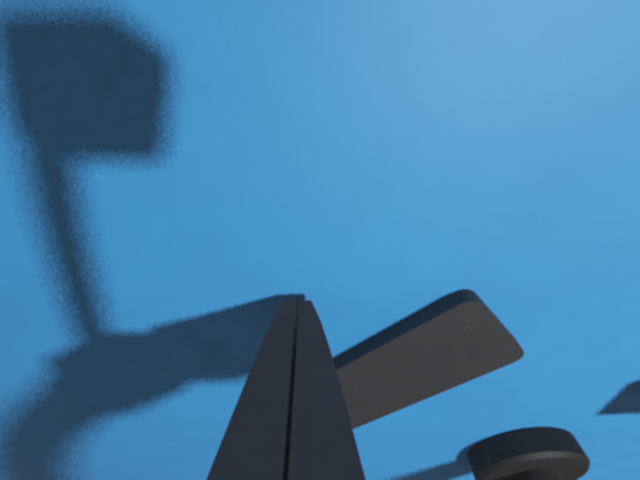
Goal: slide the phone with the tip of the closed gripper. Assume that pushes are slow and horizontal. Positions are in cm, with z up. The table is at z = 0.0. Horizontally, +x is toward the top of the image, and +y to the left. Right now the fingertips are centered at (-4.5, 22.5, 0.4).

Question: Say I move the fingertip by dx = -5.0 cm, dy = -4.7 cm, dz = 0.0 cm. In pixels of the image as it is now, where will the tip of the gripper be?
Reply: (381, 365)

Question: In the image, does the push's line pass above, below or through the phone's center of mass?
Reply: Through it

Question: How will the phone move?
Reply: It slides along with almost no turn.
